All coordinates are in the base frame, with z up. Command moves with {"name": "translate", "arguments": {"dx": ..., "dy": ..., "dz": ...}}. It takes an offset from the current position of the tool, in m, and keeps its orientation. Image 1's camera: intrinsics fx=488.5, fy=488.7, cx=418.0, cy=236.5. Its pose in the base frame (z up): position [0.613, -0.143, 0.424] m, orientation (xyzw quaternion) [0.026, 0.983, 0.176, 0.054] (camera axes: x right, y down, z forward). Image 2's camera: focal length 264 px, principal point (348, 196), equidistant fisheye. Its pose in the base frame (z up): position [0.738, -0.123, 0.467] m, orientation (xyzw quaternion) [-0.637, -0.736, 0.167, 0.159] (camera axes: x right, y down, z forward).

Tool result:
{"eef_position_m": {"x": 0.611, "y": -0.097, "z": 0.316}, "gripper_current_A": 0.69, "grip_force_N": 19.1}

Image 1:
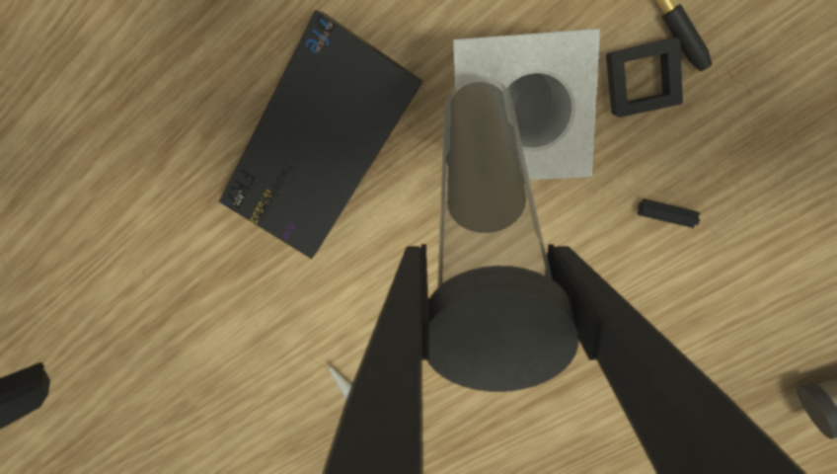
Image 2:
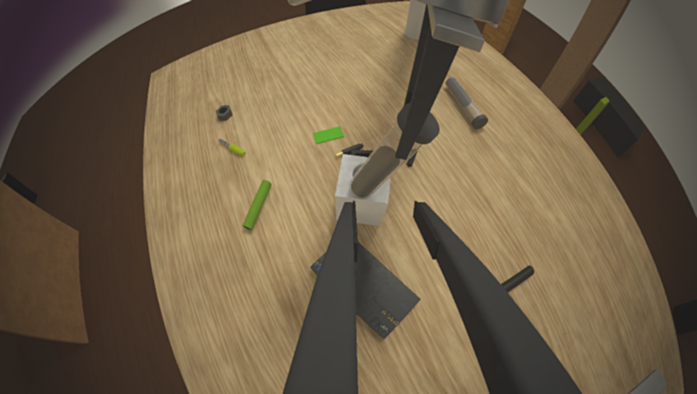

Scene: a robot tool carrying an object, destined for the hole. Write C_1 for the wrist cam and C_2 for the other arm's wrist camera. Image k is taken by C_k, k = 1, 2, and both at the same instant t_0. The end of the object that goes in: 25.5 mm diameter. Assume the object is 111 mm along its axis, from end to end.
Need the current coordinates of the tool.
{"x": 0.611, "y": -0.097, "z": 0.316}
